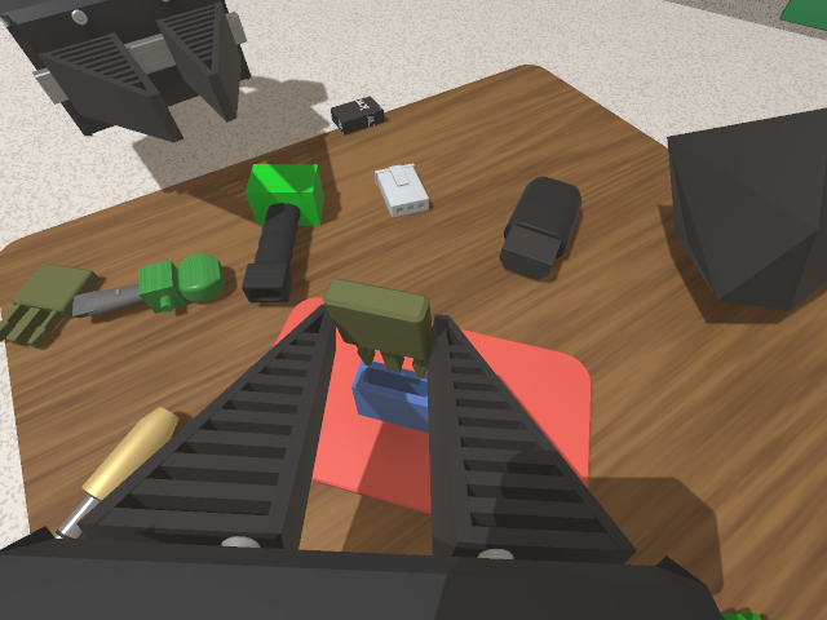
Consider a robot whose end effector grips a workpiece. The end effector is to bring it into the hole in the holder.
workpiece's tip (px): [395, 364]
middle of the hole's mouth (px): [396, 382]
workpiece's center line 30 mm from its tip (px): [380, 316]
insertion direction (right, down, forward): [-0.02, 0.57, 0.82]
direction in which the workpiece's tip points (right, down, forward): [0.10, 0.53, 0.84]
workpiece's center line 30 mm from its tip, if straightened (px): [393, 312]
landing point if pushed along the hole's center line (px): [396, 379]
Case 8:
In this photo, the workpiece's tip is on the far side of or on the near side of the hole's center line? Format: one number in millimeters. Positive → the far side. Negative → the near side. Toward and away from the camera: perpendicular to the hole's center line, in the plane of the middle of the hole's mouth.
+0.8
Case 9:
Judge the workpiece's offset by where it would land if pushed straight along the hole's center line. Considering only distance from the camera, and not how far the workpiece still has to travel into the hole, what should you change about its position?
Move it closer to the camera
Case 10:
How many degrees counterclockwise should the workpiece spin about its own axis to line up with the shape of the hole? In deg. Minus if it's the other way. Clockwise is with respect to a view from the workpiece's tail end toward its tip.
+1.7
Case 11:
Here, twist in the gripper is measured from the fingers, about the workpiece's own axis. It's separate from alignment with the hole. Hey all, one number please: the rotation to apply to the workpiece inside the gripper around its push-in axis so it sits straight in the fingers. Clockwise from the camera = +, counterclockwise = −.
-14.3°
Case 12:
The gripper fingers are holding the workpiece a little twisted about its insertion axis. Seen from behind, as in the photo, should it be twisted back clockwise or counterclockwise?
Counterclockwise
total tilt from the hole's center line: 6.9 deg
